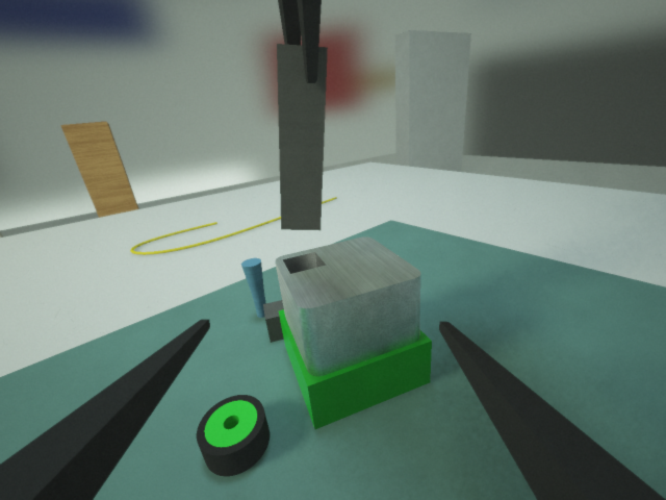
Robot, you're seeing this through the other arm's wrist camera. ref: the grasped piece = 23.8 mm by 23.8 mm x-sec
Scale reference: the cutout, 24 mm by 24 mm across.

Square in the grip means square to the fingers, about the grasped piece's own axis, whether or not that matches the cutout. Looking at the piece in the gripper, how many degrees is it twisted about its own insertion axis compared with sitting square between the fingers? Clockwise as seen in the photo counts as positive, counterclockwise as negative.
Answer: 16.1°
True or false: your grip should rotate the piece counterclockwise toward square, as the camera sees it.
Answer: True
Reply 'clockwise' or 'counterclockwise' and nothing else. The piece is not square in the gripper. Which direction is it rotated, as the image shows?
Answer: clockwise
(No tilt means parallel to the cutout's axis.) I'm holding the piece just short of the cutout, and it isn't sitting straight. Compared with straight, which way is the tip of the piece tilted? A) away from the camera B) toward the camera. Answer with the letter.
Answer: A
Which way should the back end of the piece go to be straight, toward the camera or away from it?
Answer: Away from the camera, by 3.5°.
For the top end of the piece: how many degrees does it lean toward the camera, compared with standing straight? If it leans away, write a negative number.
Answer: +3.5°
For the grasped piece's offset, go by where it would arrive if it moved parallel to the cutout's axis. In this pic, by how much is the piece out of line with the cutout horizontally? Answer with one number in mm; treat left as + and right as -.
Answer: -2.2 mm
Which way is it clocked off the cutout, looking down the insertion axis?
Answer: Clockwise
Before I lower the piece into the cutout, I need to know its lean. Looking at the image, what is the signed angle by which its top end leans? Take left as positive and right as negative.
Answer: -7.9°
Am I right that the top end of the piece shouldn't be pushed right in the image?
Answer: Yes
